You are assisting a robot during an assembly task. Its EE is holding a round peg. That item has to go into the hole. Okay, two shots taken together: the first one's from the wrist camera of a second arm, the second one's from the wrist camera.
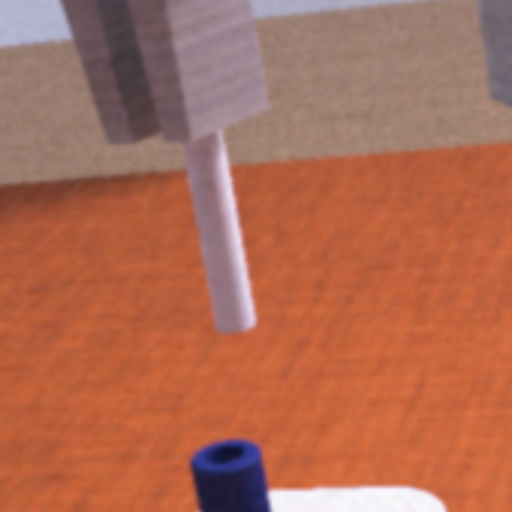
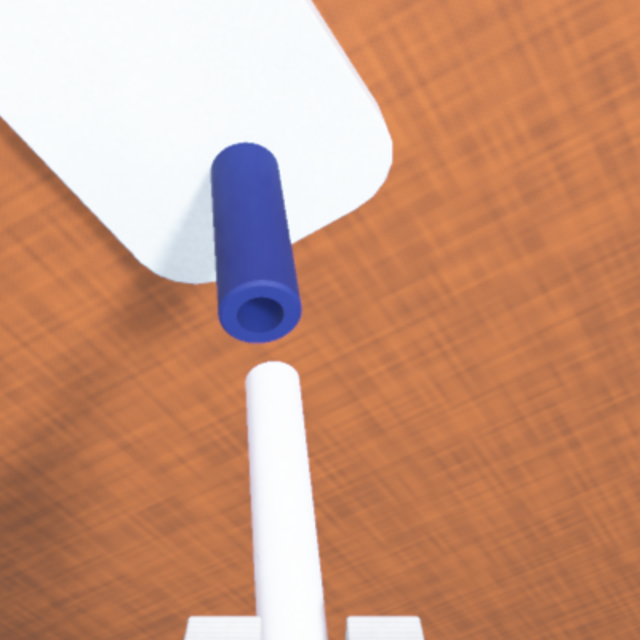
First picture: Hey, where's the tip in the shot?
[236, 327]
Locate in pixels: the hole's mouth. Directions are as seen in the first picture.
[224, 454]
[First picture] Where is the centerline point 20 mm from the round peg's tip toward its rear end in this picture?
[208, 174]
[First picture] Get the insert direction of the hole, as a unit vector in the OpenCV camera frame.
[0.17, 0.93, 0.33]
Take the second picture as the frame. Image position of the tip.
[272, 380]
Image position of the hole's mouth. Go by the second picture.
[260, 315]
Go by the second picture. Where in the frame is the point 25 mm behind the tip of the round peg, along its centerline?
[291, 628]
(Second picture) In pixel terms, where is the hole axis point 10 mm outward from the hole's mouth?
[267, 381]
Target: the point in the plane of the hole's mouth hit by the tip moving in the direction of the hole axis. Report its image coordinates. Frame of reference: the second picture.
[260, 275]
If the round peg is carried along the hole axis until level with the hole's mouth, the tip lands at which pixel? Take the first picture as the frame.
[256, 436]
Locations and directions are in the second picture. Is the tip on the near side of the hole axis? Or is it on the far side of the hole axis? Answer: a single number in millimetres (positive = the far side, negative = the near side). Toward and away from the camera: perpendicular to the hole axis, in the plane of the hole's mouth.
-5.5
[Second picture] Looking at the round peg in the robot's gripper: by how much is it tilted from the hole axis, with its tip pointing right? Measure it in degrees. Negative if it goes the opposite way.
1.4
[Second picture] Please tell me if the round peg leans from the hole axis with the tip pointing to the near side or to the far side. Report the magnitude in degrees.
far side, 1.7°
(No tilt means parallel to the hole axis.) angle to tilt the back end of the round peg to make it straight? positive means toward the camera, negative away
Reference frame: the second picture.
-1.7°
